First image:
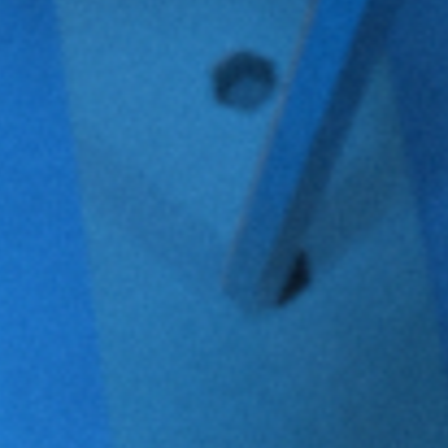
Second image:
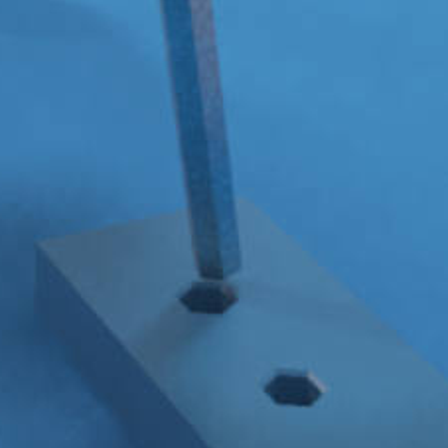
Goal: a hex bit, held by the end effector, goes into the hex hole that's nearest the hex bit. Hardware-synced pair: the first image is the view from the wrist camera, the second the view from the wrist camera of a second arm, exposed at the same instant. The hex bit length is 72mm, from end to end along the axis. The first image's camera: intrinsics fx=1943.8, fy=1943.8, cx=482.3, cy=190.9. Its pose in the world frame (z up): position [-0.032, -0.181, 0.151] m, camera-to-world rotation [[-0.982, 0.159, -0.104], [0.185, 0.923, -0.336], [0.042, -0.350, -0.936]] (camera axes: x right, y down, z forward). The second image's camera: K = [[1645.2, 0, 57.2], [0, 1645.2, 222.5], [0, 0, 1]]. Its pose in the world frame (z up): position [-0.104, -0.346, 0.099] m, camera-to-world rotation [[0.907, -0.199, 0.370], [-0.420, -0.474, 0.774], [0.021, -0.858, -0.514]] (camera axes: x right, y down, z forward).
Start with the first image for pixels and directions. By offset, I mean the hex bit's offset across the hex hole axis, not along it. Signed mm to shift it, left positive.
-2.0 mm
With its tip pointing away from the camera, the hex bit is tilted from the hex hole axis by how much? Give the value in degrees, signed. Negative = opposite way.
0
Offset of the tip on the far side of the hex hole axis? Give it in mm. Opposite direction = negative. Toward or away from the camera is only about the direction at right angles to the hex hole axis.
-1.3
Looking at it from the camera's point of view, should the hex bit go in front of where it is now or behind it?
behind
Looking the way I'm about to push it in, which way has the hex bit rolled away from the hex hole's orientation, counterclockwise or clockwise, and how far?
Clockwise, 16°.
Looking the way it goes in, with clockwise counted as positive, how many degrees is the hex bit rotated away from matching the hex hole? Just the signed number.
+16
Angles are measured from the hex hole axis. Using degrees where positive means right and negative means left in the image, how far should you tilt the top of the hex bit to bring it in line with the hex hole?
-12°
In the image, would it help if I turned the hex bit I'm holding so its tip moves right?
Yes
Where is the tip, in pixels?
(250, 283)
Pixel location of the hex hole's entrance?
(275, 270)
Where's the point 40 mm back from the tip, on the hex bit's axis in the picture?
(340, 41)
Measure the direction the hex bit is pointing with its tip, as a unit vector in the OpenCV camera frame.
[-0.23, 0.39, 0.89]
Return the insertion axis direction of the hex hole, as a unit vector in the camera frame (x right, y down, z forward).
[-0.04, 0.35, 0.94]
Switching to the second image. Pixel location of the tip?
(218, 268)
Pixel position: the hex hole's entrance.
(206, 297)
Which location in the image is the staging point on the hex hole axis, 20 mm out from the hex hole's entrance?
(221, 120)
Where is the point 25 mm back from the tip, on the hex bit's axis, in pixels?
(191, 55)
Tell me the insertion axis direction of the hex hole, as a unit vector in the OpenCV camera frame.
[-0.02, 0.86, 0.51]
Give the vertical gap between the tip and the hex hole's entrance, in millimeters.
2.2 mm
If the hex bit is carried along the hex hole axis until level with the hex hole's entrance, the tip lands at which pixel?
(216, 286)
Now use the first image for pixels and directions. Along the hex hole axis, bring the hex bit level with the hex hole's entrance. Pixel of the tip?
(252, 292)
